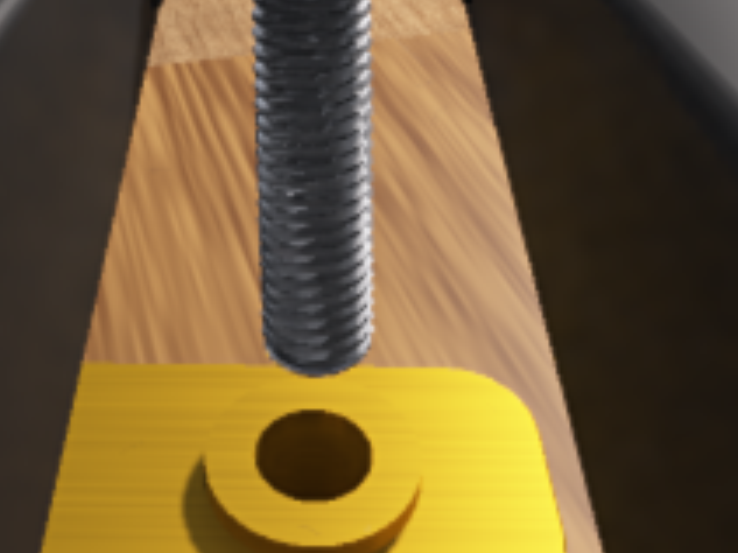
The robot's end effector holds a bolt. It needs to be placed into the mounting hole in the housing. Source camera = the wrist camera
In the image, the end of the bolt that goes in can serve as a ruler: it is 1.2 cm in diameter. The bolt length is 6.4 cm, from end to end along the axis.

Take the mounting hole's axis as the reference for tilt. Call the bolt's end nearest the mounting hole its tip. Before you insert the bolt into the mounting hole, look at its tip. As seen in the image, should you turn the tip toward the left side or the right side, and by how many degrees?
The left side, 2 degrees
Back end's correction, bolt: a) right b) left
a
